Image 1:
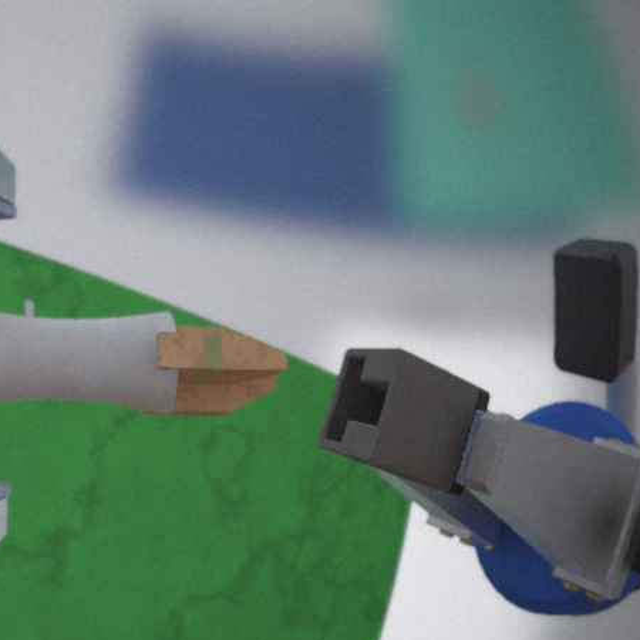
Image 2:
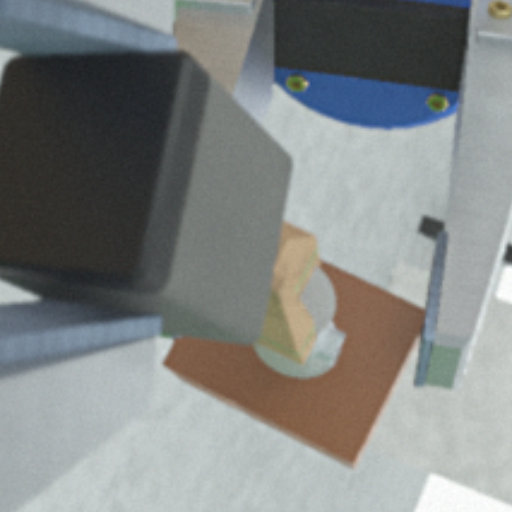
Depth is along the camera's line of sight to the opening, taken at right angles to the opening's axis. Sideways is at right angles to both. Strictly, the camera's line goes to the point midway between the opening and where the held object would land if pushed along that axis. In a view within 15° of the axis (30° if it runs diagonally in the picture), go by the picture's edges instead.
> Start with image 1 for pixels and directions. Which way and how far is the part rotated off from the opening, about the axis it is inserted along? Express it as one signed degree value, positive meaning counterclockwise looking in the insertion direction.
+16.2°

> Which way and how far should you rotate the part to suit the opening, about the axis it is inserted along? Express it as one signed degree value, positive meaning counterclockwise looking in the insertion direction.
-16.2°

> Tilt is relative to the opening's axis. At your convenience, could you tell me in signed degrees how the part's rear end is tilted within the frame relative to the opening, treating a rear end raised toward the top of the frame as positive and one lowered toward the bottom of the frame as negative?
-16.7°

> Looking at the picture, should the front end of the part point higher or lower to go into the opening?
lower

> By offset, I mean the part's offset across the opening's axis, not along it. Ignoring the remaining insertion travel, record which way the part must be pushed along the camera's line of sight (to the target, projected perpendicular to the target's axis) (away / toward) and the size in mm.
Away, 3.5 mm

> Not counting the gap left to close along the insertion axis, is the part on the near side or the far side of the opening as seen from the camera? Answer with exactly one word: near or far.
near
